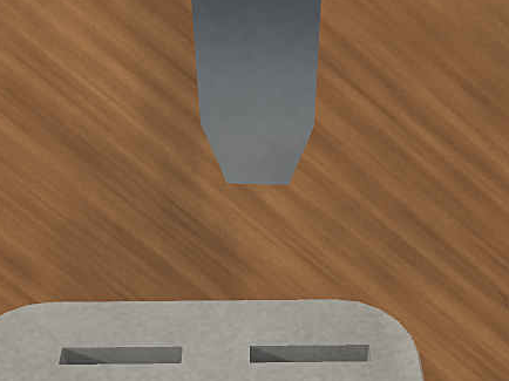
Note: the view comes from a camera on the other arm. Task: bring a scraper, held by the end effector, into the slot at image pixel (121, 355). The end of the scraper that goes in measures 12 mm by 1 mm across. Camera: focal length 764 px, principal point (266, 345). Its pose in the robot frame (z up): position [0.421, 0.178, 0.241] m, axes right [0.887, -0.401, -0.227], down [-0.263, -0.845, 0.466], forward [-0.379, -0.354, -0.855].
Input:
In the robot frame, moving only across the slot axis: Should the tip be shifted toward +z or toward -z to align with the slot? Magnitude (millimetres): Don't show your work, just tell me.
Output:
+z, 18.8 mm
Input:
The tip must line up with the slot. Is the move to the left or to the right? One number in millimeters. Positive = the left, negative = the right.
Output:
17.2
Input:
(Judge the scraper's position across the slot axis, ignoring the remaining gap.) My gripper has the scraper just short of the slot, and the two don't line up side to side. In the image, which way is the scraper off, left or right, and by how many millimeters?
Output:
Right, 17.2 mm
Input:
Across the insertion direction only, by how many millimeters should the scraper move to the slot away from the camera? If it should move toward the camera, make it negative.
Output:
-14.7 mm
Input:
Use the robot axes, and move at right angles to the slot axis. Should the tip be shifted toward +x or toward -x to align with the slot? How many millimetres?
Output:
-x, 12.6 mm
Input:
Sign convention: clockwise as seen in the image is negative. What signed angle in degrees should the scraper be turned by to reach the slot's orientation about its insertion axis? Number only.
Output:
3
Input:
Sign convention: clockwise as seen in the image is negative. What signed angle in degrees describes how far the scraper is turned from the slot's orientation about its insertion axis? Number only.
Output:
-3
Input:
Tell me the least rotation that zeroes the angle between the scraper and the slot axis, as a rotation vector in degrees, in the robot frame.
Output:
[0, 0, 0]
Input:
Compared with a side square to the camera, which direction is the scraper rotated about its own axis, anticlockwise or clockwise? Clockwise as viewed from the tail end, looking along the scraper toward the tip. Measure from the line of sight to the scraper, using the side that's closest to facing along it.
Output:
clockwise
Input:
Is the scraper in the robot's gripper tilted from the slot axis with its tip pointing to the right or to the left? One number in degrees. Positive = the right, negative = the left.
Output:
0
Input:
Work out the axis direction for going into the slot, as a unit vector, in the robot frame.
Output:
[-0.46, -0.82, -0.35]
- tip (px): (257, 182)
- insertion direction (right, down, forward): [0.00, 0.65, 0.76]
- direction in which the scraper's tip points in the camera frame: [0.00, 0.65, 0.76]
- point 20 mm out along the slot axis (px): (89, 214)
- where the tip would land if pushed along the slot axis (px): (258, 251)
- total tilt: 0°
